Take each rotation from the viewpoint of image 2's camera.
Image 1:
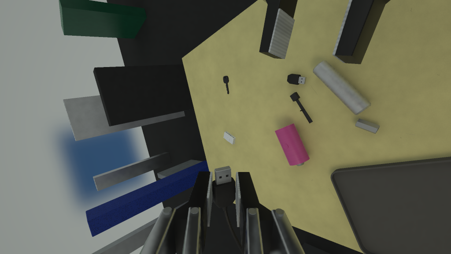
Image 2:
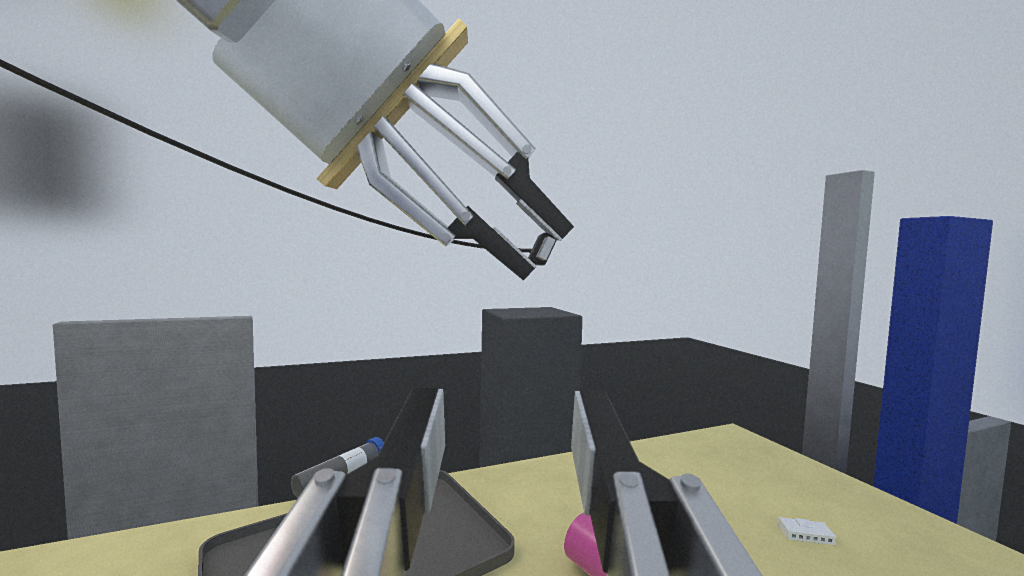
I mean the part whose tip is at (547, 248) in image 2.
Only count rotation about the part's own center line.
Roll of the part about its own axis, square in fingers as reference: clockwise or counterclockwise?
counterclockwise
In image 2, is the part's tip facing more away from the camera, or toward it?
toward
